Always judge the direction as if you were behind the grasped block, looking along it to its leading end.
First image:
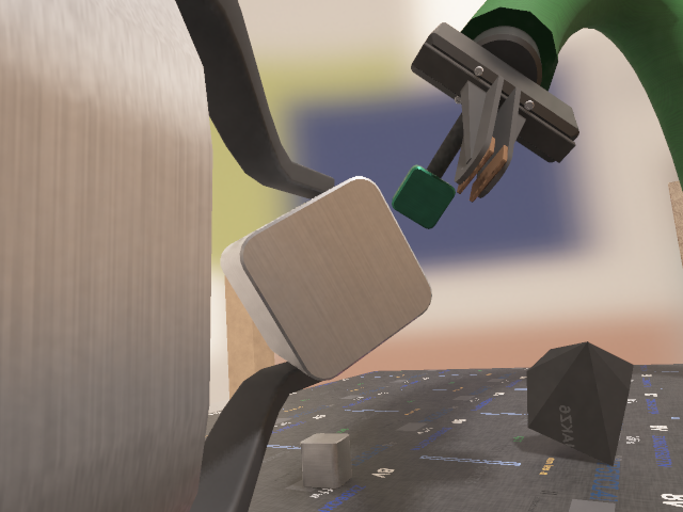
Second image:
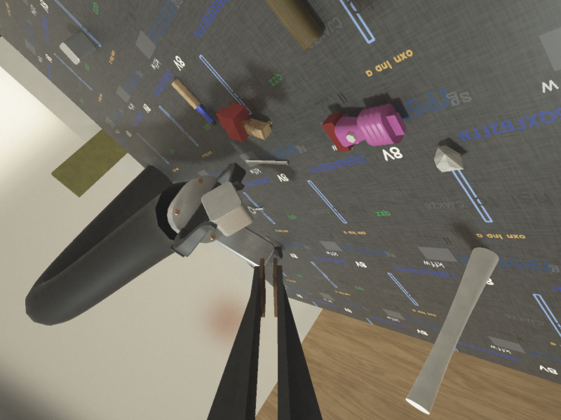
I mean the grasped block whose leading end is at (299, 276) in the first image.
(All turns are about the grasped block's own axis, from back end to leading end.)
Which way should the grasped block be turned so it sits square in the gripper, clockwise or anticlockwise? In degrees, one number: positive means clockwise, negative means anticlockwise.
+31
